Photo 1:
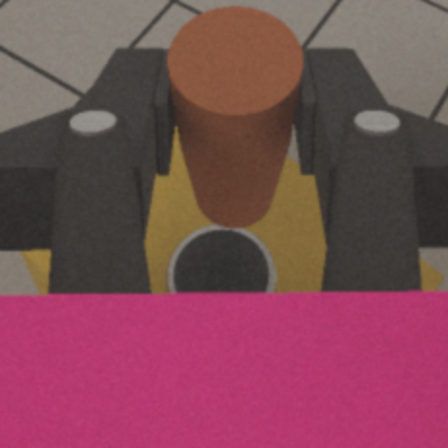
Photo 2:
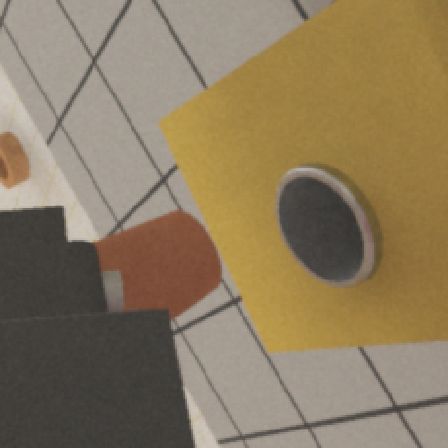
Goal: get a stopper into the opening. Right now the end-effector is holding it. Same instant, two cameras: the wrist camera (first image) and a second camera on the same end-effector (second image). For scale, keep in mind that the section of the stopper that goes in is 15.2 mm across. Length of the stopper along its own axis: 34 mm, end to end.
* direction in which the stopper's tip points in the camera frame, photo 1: [-0.03, 0.62, 0.79]
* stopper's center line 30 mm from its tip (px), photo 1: (235, 76)
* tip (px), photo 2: (192, 251)
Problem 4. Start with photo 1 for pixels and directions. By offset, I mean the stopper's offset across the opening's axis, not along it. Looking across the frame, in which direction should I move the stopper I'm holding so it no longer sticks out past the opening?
To the left.
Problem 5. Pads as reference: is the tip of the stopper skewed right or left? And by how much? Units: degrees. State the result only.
0°
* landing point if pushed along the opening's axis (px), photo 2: (293, 197)
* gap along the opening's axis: 17.6 mm
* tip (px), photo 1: (234, 192)
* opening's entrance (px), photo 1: (221, 273)
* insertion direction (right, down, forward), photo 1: [-0.03, 0.62, 0.79]
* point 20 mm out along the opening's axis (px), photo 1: (220, 218)
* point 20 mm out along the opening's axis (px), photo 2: (203, 294)
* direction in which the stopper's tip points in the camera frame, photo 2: [0.84, -0.45, 0.29]
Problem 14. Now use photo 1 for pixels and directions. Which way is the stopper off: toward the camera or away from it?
Away from the camera, 5.4 mm.
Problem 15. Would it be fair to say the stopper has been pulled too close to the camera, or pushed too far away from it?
pushed
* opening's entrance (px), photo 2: (319, 230)
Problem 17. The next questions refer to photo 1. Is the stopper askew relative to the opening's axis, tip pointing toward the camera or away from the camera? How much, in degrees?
0°
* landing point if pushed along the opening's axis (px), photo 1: (234, 242)
